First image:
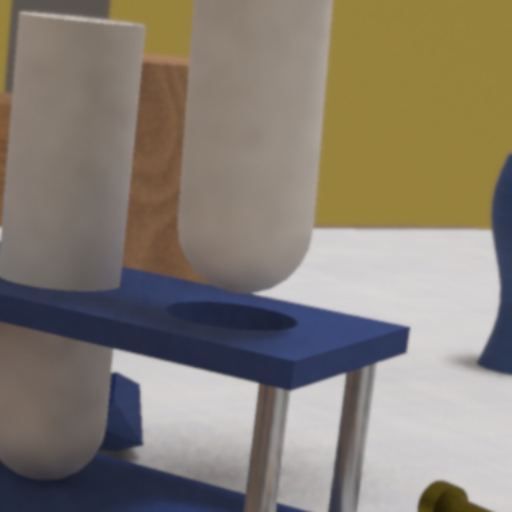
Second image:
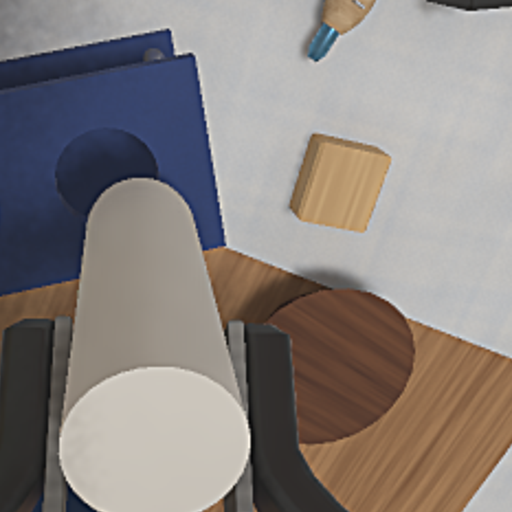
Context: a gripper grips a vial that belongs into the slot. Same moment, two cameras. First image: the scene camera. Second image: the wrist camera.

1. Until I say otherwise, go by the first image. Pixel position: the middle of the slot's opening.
x=231, y=315

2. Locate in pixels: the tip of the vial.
x=240, y=292

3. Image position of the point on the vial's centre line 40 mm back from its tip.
x=260, y=37

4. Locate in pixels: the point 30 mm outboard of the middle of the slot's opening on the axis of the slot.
x=252, y=133

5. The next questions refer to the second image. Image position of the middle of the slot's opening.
x=107, y=179

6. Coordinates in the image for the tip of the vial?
x=140, y=215

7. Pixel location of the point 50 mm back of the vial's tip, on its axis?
x=147, y=323

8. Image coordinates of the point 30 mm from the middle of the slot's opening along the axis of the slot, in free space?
x=117, y=232

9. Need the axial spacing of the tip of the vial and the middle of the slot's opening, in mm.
5.7 mm

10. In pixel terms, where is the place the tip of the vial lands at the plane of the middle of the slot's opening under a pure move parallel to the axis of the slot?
x=137, y=206

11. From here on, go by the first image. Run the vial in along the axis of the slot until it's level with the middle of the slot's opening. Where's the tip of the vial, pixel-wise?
x=236, y=326

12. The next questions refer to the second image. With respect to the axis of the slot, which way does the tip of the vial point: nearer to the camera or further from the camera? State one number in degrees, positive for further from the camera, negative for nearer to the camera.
+3

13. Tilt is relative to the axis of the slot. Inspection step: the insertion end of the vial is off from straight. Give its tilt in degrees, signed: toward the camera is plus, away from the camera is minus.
-3°

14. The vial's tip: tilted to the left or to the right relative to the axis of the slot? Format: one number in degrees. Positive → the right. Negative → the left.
+4

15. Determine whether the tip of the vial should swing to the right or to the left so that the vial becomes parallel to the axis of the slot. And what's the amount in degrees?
left, 4°

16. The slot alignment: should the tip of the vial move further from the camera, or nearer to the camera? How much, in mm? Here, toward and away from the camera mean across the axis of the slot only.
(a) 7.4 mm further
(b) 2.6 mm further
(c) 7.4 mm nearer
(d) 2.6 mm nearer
c

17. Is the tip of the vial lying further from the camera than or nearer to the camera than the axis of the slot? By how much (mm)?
further, 7.4 mm

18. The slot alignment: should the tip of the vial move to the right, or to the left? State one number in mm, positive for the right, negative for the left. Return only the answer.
-4.9

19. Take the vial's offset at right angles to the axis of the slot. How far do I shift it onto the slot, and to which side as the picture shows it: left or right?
4.9 mm to the left
